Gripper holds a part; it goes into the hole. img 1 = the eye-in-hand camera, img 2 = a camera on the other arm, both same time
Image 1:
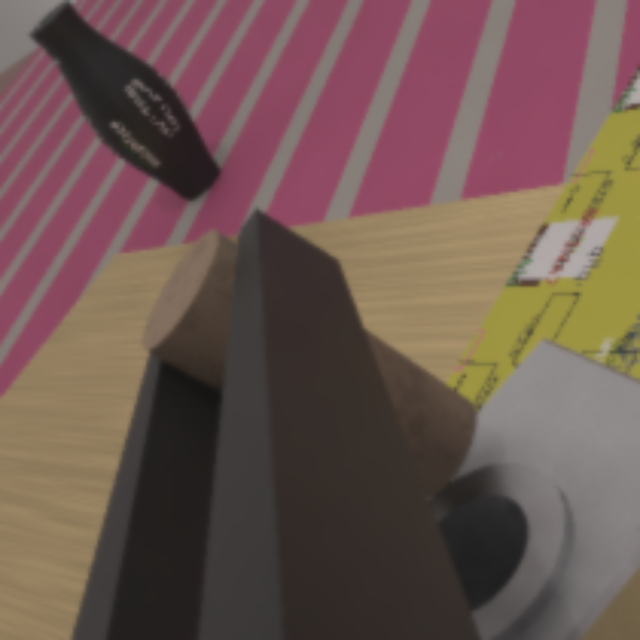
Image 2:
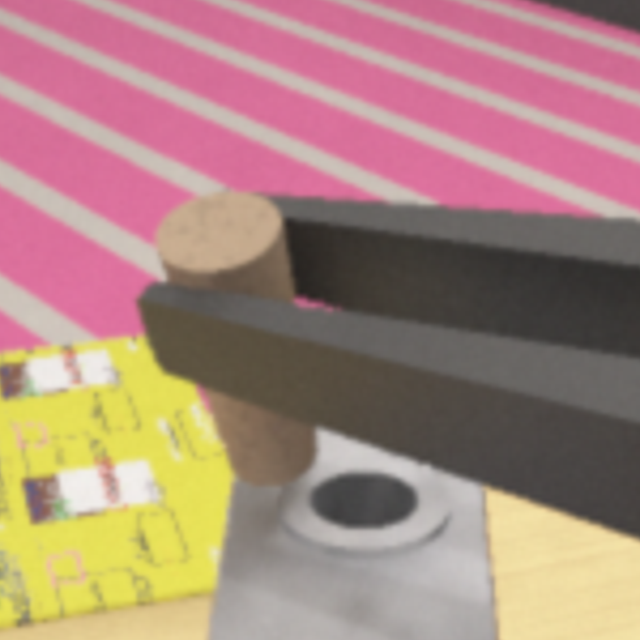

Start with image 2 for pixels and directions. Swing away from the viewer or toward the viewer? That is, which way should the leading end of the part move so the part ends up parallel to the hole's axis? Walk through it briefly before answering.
If it were straight, the part would be seen about 60° from end-on
It's seen about 47° from end-on
Its tail end leans 60 - 47 = 13° toward the viewer, so its leading end points away from the viewer
So: toward
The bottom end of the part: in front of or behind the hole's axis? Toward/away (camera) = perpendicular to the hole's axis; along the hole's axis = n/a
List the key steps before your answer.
Image 2: leading end at (273, 453), hole at (364, 499)
Image 1: leading end at (441, 447), hole at (468, 554)
Let g be the gap along the axis, d the offset away from image 2's camera, and s the offset to the right in image 2
s ≈ -14.6 mm
In image 2 it looks 7.3 mm out along the axis: 0.85 g + 0.53 d + 0.02 s = 7.3
In image 1 it looks 7.4 mm across the axis (right is positive): 0.99 d + 0.13 s = 7.4
Solving: g = 3.1 mm, d = 9.4 mm
So: behind
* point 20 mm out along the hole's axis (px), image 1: (370, 452)
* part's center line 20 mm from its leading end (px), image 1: (322, 375)
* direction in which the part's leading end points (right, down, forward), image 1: [0.82, 0.53, 0.19]
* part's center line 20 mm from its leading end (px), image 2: (250, 358)
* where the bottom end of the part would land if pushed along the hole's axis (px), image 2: (274, 470)
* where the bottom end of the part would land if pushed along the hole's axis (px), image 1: (454, 462)
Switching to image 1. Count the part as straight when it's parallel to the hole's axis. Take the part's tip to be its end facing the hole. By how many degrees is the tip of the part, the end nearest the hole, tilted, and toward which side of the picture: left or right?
15° to the right
